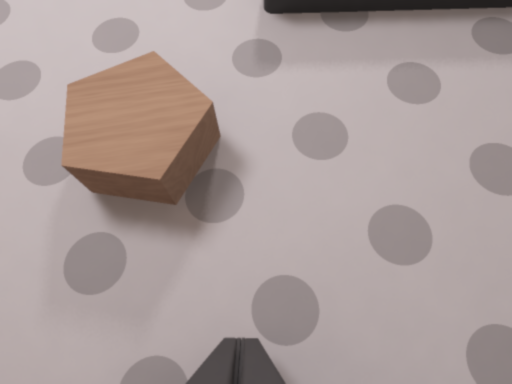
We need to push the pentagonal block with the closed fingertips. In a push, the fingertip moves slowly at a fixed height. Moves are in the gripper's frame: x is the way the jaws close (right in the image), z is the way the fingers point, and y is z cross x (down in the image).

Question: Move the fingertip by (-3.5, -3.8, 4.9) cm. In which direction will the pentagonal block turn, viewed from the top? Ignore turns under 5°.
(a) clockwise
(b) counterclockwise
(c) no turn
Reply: c
